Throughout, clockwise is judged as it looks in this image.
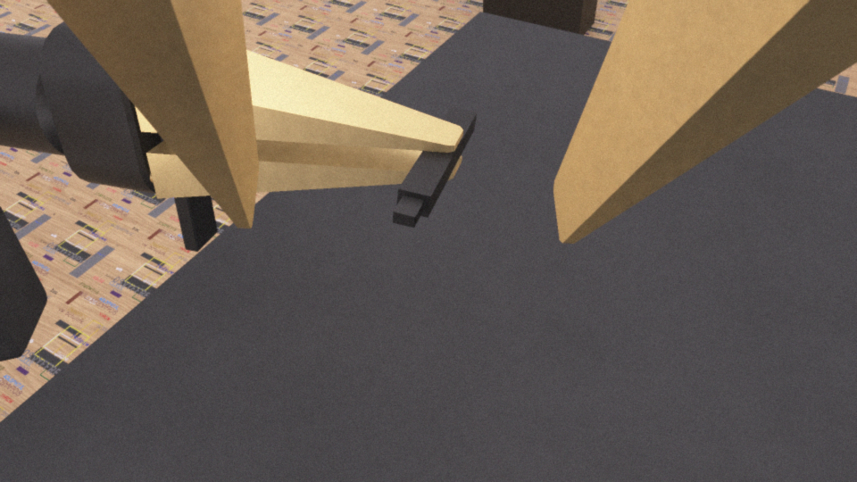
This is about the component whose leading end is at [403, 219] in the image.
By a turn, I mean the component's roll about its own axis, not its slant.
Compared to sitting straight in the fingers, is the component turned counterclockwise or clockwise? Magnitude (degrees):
5° clockwise

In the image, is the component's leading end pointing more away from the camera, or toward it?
toward
